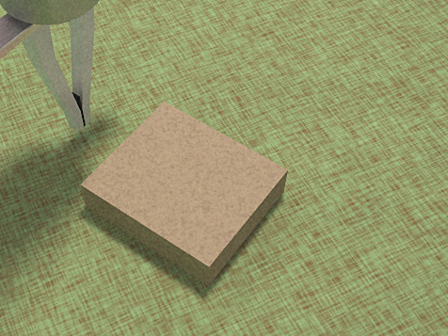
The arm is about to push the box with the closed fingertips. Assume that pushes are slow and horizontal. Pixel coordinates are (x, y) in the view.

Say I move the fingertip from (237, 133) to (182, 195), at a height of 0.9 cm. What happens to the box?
It slides along with almost no turn.
